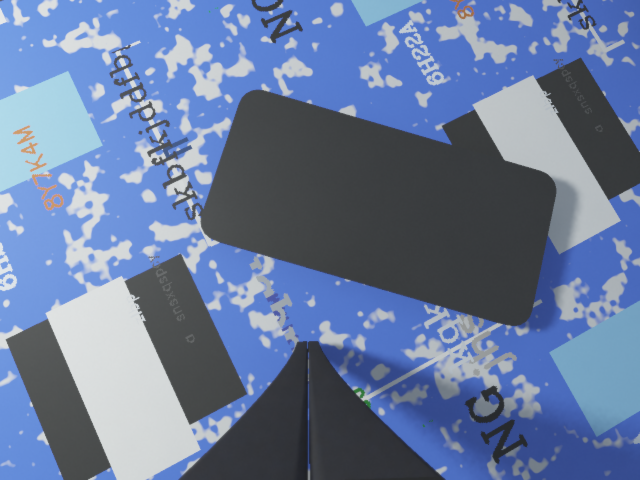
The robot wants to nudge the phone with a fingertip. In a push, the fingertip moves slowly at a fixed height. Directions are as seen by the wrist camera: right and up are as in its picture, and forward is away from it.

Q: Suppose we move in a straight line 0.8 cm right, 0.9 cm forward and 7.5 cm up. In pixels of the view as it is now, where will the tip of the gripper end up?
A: [324, 176]

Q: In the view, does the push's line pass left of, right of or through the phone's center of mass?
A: Left of it

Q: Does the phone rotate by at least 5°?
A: Yes

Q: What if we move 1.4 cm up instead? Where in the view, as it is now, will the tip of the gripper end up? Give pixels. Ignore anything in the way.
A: [307, 313]
